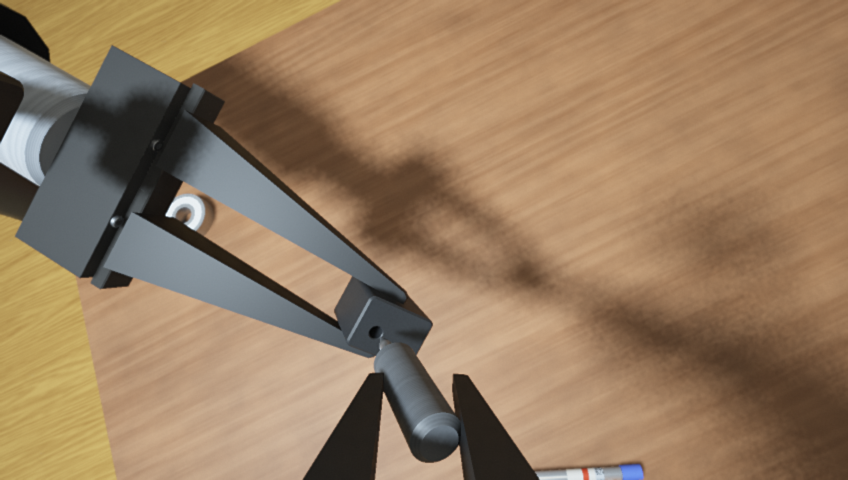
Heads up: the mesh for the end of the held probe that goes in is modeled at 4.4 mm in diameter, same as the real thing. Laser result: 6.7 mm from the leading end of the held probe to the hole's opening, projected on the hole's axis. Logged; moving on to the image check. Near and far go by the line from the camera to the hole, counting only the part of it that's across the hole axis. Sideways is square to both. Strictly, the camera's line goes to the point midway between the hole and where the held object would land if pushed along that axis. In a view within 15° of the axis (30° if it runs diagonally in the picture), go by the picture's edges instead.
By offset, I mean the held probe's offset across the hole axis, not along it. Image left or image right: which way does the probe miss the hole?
Image right

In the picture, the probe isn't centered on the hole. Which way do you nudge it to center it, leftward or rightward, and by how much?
Leftward, 0.7 mm

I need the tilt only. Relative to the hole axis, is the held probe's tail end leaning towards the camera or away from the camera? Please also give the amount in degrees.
0°

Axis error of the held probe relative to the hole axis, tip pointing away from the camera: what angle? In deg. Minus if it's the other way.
0

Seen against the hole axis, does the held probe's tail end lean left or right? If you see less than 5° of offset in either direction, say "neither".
neither

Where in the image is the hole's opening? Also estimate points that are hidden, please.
(376, 332)

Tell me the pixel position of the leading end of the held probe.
(381, 337)

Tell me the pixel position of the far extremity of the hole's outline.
(379, 337)

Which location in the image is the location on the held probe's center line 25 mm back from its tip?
(401, 374)

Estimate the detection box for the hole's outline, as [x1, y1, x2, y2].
[369, 326, 382, 339]

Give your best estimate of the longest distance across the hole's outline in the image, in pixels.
14

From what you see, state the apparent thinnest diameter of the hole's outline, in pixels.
12

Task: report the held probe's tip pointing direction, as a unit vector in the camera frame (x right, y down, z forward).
[-0.33, -0.24, 0.91]

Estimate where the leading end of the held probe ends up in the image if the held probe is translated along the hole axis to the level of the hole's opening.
(376, 329)

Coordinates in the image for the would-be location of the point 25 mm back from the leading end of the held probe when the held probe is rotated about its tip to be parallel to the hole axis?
(402, 373)

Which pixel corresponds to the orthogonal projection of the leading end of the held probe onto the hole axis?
(380, 340)

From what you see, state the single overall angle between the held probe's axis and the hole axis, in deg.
1

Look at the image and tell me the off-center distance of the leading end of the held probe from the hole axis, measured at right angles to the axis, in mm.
1.2
